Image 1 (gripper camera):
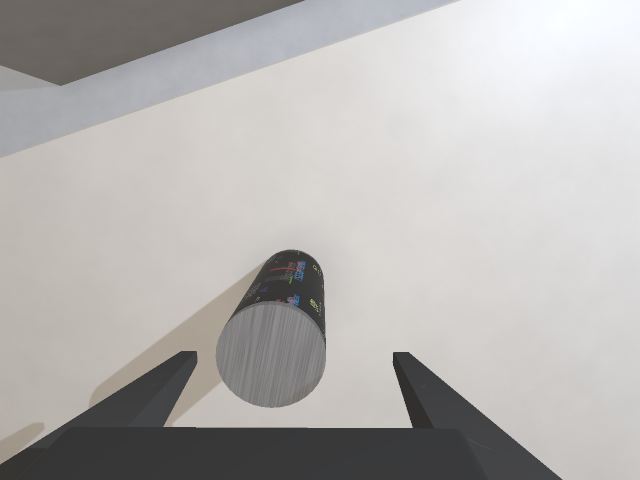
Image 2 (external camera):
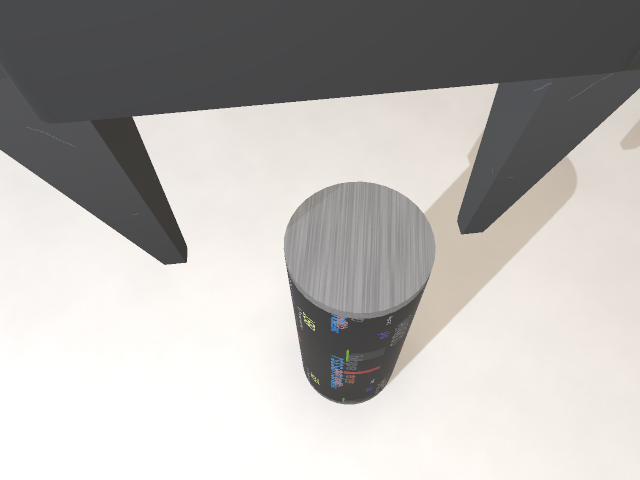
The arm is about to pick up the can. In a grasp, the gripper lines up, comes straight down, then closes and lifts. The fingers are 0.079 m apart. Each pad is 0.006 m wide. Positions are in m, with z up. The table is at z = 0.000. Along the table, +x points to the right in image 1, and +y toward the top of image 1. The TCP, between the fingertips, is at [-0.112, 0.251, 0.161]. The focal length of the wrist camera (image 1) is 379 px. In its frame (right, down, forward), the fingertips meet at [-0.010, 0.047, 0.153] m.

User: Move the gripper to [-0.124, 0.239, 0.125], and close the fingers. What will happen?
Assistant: It's held firmly, and lifts cleanly.

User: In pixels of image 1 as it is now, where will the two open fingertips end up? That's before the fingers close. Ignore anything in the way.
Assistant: [198, 344] and [355, 345]

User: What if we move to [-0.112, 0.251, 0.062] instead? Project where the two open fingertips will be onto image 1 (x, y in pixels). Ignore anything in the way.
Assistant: [245, 286] and [364, 286]

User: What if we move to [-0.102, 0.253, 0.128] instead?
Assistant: [239, 321] and [401, 322]
